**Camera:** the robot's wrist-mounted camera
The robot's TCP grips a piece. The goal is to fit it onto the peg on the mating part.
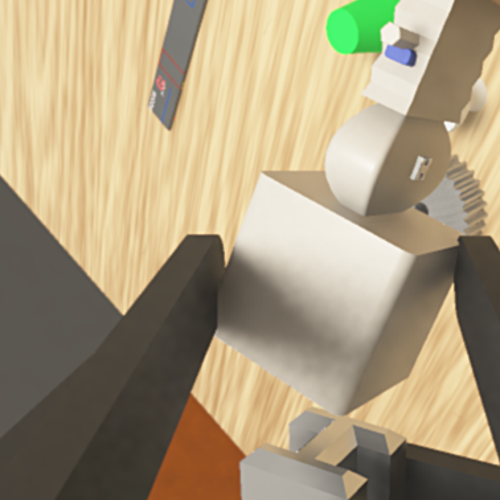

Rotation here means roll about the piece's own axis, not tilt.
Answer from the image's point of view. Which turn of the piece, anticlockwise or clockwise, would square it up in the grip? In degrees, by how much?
anticlockwise, 28 degrees
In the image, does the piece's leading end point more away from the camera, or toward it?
away
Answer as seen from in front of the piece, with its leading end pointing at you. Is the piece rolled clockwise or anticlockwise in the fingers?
anticlockwise
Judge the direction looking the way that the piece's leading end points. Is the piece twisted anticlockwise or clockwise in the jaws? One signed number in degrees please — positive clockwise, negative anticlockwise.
28
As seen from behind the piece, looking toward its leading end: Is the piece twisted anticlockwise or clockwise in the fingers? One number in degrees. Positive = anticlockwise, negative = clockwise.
-28
